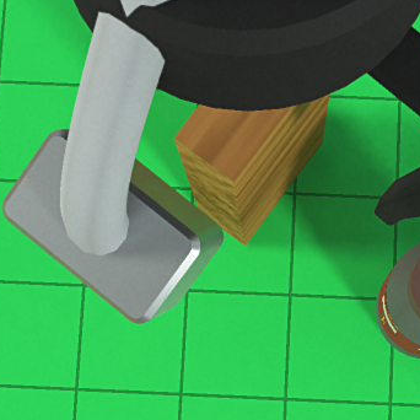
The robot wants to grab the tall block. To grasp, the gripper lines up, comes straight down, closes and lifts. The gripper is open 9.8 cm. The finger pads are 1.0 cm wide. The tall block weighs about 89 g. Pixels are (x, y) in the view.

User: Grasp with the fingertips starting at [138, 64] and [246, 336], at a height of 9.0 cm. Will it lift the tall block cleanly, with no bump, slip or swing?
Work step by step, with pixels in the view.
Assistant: Way in: clear.
The fingers overlap it by 3.6 cm from their tips.
They only catch its edge, so the first finger pushes it aside.
Answer: No
